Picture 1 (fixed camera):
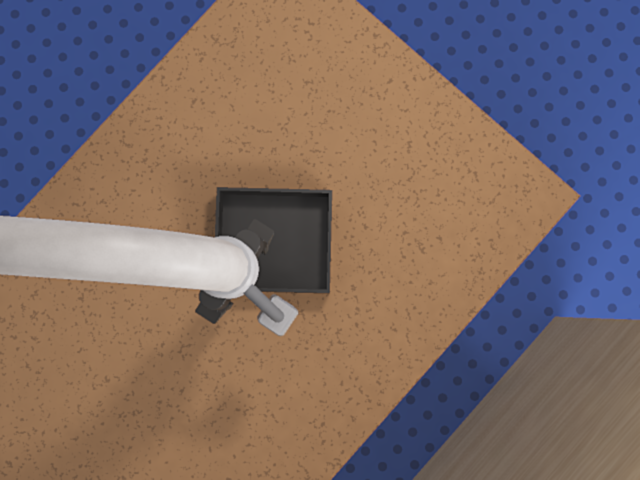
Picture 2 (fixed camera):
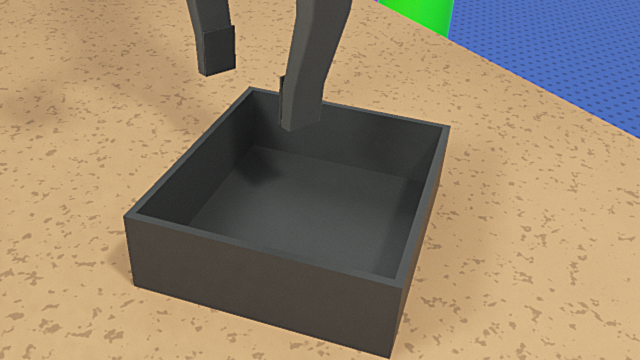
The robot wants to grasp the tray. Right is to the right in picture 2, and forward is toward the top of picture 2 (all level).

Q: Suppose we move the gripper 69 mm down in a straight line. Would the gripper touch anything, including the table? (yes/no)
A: yes
